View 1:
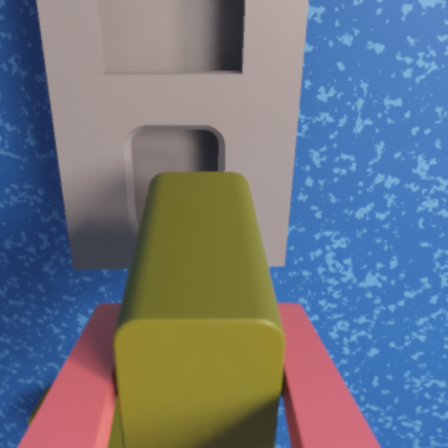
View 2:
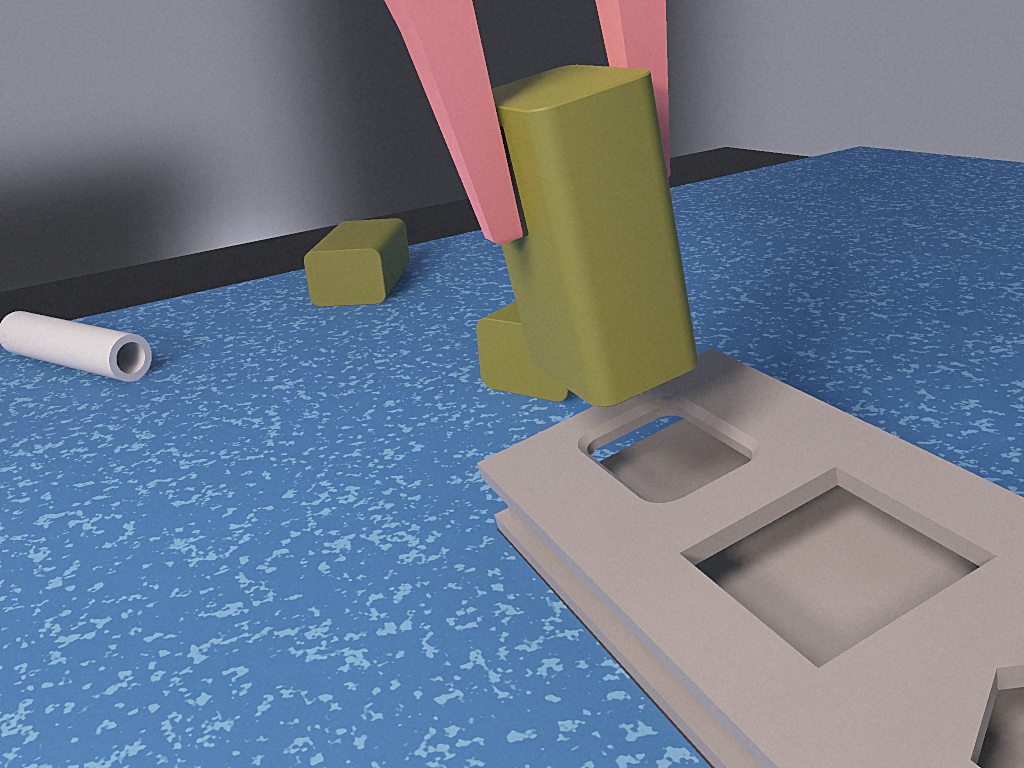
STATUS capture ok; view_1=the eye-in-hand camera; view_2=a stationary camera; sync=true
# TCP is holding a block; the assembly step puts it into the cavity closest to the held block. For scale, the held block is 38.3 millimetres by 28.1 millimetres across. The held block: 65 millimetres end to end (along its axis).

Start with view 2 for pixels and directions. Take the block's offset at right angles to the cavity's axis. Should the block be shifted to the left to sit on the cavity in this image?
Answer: No

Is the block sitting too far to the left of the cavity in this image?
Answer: Yes

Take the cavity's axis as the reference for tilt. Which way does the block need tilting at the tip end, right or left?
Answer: Right
